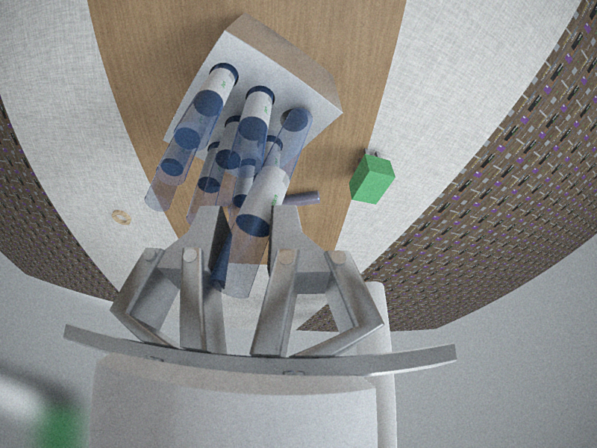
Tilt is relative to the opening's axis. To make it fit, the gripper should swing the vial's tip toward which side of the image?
Left
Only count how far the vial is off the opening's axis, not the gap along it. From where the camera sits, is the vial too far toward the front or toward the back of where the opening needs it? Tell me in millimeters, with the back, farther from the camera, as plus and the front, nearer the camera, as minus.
-4 mm
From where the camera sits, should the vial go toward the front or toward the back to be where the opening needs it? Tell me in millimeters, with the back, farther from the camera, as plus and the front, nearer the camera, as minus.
+4 mm
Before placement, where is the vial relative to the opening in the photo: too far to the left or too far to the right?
It's too far to the right.
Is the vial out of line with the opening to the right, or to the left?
right
